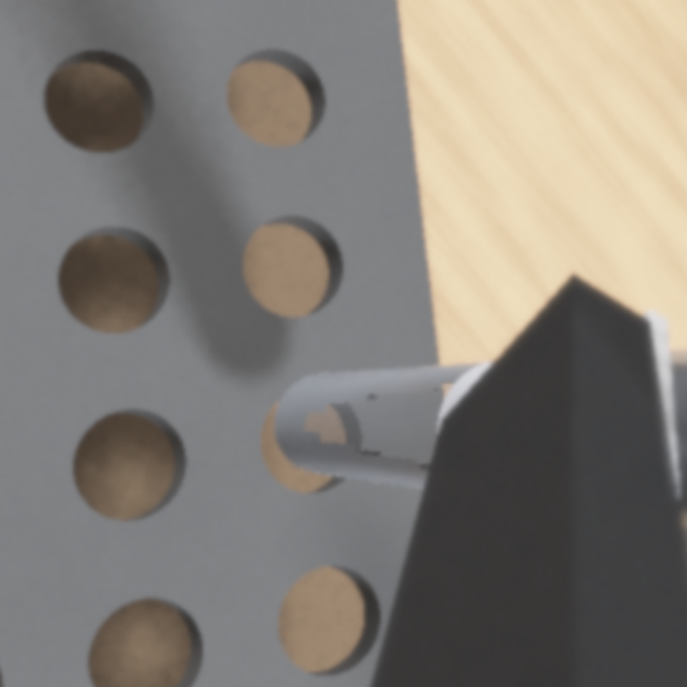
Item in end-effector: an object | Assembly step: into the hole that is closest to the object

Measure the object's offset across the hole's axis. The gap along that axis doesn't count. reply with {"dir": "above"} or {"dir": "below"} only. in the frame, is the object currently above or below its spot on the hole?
{"dir": "above"}
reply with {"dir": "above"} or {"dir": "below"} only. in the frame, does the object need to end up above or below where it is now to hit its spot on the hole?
{"dir": "below"}
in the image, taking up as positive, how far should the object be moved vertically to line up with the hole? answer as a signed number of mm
-1.4 mm
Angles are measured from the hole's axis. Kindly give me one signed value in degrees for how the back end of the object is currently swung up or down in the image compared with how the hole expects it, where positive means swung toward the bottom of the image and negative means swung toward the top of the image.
+4°
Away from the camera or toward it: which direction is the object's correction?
Away from the camera.
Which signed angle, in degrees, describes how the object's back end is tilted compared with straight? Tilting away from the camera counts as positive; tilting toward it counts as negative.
-3°
